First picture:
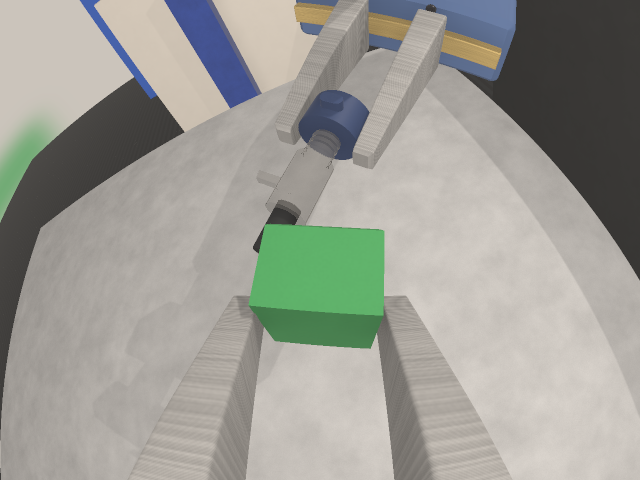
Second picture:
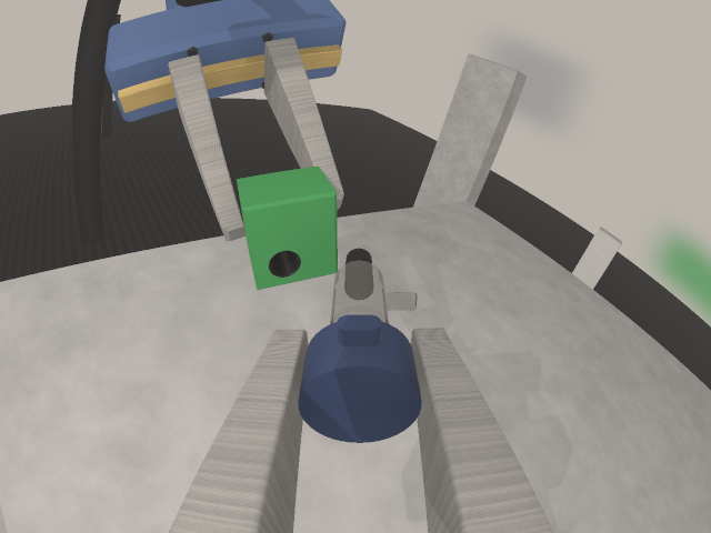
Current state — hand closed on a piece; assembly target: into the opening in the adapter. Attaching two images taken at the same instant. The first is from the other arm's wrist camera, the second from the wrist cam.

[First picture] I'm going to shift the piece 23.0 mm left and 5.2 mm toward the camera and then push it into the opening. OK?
No. That move goes the wrong way. Swing the piece's rear end 18° left and 14° away from the camera, pivoting on its tip. Shift the piece 23.0 mm right and 5.2 mm toward the camera. Then guide it straight in.
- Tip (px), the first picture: (264, 254)
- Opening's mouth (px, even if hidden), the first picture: (340, 267)
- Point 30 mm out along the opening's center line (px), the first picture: (346, 187)
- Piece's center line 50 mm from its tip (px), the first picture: (330, 133)
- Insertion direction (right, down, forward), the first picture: [-0.10, 0.85, -0.51]
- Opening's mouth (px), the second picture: (284, 264)
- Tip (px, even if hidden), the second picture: (358, 259)
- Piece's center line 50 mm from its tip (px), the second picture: (359, 370)
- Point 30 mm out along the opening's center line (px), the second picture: (308, 333)
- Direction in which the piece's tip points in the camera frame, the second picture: [0.00, -0.48, 0.88]
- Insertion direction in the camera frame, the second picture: [-0.34, -0.59, 0.73]
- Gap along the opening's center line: 3.5 mm
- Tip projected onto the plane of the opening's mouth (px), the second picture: (355, 253)
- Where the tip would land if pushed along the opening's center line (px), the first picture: (262, 264)
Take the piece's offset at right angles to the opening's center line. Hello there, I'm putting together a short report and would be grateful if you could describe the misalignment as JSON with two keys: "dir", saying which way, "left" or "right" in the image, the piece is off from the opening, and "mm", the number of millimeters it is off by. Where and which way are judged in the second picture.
{"dir": "right", "mm": 22.1}
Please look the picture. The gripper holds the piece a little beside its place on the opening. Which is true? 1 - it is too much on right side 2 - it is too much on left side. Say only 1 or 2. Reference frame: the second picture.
1
